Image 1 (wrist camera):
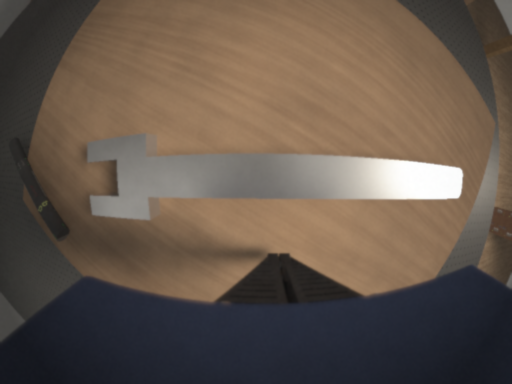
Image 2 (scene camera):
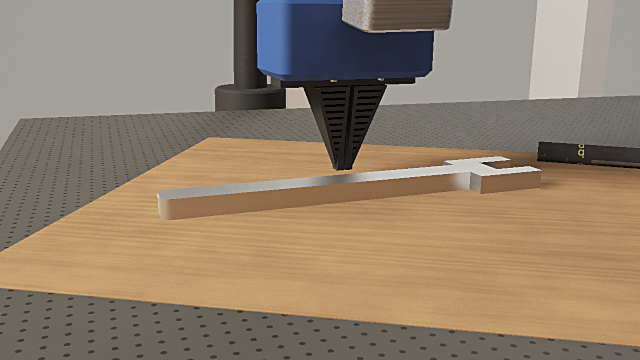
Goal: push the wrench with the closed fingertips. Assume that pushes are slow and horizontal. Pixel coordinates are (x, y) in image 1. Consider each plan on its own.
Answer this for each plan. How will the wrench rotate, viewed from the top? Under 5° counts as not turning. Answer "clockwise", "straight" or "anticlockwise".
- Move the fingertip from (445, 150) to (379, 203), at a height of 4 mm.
clockwise
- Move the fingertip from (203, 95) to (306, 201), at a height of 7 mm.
straight
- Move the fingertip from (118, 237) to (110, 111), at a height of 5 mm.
clockwise
